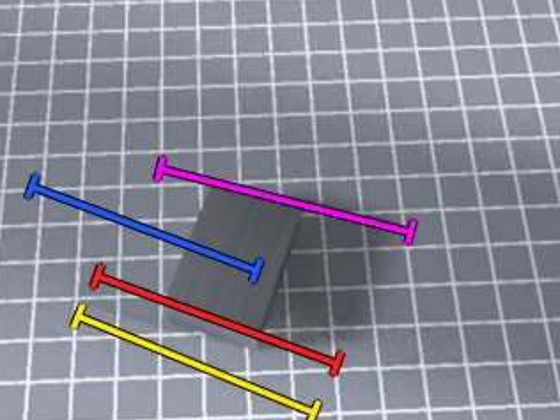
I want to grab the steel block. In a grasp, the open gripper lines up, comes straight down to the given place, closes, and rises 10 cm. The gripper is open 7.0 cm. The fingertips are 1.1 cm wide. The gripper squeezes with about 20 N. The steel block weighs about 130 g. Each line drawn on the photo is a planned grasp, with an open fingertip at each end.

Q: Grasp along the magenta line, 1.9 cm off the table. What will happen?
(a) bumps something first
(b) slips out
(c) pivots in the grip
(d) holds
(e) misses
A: e
